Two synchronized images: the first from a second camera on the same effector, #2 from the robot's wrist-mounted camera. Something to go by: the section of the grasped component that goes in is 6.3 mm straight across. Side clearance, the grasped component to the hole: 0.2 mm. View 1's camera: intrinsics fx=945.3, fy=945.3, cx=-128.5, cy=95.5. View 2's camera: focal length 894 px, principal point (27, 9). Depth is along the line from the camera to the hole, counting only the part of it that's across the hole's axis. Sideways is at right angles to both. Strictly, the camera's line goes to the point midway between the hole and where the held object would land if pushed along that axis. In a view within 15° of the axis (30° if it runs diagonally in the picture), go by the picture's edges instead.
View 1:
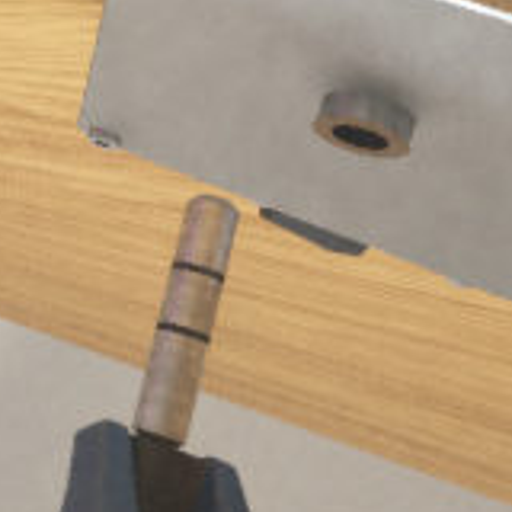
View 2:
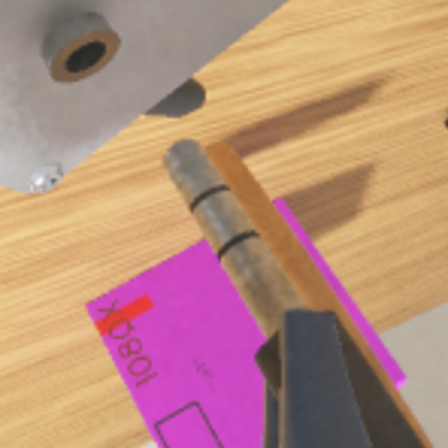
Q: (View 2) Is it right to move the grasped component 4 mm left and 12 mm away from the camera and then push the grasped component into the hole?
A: No. That move goes the wrong way. Tilt the grasped component's back end 6° away from the camera, pivoting on its tip. Move the grasped component 4 mm left and 12 mm towards the camera. Then push it straight in.
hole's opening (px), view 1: (359, 137)
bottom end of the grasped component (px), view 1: (215, 200)
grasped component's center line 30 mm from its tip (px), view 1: (156, 443)
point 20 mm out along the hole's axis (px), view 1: (309, 286)
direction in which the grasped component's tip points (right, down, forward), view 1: [0.32, -0.91, 0.26]
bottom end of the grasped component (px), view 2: (178, 149)
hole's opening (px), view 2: (85, 57)
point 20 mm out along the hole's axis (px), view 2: (156, 171)
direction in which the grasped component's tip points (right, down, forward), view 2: [-0.37, -0.67, 0.64]
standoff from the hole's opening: 14 mm
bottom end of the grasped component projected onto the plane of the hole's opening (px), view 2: (130, 75)
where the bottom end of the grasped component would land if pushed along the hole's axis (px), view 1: (251, 101)
